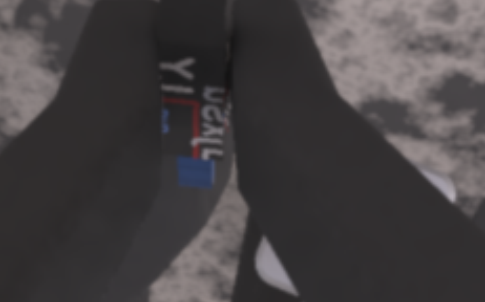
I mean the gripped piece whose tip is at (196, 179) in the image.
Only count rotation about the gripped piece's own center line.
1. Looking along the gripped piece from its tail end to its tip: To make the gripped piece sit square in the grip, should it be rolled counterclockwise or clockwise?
Counterclockwise
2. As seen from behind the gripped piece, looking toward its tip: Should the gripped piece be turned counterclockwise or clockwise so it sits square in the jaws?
Counterclockwise
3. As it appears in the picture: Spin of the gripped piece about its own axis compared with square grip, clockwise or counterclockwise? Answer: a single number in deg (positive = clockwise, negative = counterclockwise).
9
